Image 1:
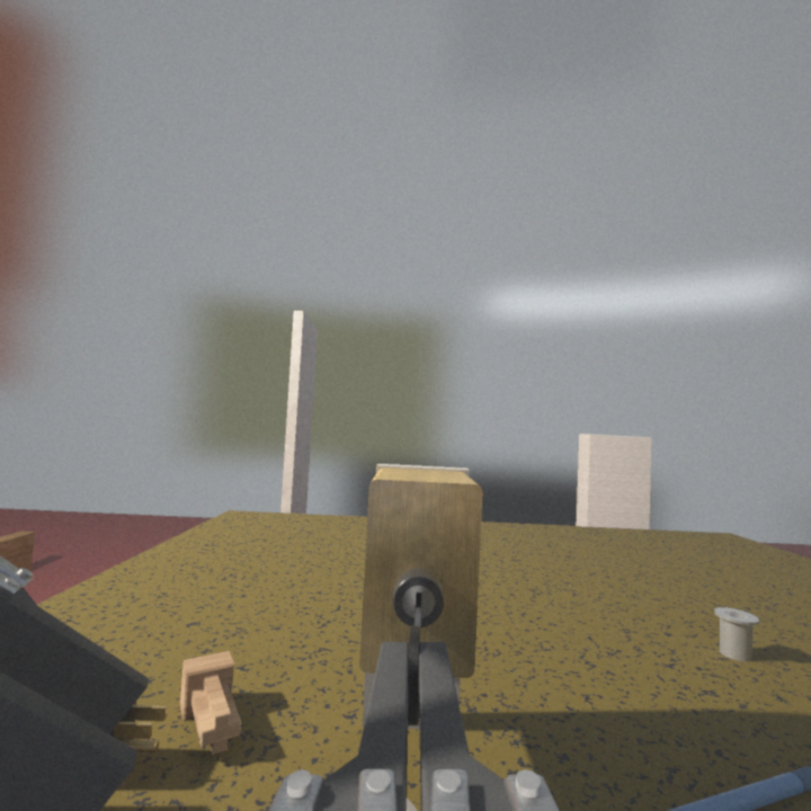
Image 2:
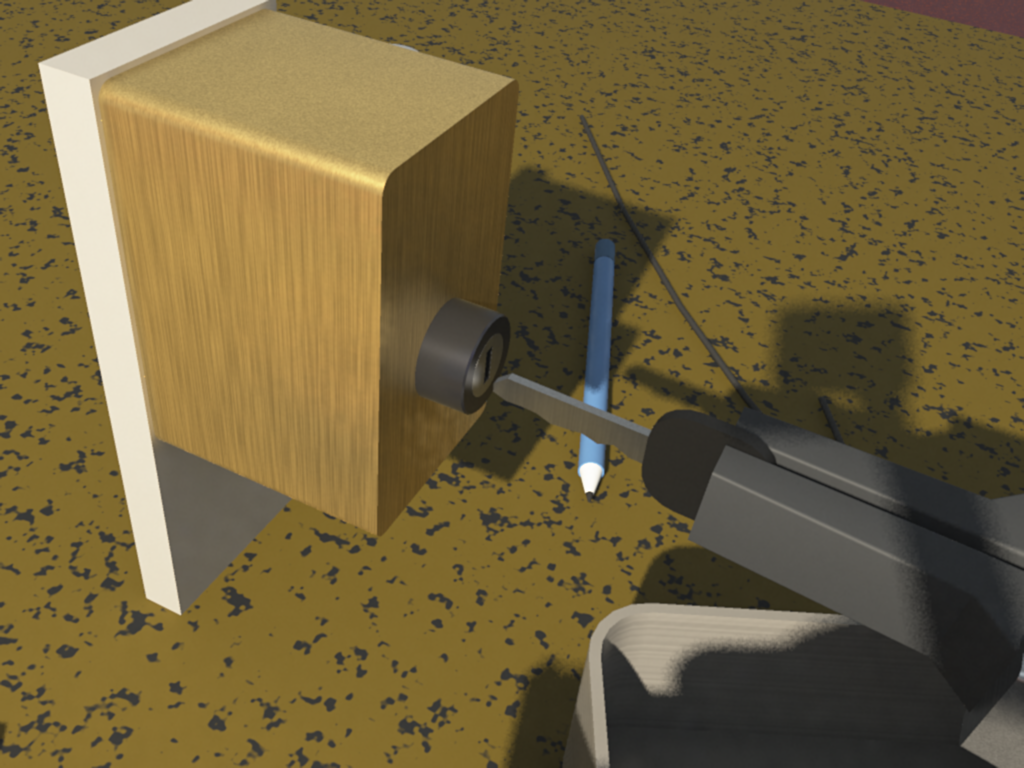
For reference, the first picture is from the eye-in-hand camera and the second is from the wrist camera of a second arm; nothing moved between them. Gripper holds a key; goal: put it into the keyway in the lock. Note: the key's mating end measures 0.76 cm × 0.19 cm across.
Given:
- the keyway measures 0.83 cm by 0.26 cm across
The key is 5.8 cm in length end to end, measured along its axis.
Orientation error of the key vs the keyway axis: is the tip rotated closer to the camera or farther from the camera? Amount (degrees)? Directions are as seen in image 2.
2° farther
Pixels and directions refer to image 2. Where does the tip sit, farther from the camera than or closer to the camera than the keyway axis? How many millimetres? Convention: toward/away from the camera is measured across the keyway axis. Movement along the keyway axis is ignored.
2.8 mm farther
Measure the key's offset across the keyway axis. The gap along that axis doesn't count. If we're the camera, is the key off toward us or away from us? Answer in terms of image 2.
away from us
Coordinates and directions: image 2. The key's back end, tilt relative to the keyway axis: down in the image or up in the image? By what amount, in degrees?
2° down
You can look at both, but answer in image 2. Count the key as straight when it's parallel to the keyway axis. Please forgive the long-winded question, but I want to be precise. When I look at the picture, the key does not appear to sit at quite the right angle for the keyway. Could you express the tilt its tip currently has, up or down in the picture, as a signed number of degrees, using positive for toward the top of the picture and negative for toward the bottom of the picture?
+2°
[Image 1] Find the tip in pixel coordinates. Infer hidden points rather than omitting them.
(418, 614)
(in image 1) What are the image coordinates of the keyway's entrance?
(418, 602)
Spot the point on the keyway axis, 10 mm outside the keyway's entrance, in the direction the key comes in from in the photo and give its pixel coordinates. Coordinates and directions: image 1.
(418, 611)
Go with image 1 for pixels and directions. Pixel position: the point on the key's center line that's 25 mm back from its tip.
(416, 642)
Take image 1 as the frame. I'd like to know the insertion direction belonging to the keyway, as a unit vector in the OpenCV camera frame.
[-0.01, 0.05, 1.00]
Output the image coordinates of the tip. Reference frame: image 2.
(495, 384)
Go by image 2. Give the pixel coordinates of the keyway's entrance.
(487, 365)
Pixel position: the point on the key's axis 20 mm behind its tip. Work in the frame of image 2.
(584, 421)
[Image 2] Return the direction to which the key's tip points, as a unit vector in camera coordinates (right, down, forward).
[-0.88, -0.36, 0.32]
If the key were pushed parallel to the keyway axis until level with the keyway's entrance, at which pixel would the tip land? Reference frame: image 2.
(486, 381)
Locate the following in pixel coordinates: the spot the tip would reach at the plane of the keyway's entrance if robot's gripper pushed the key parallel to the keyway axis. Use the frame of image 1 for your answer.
(418, 612)
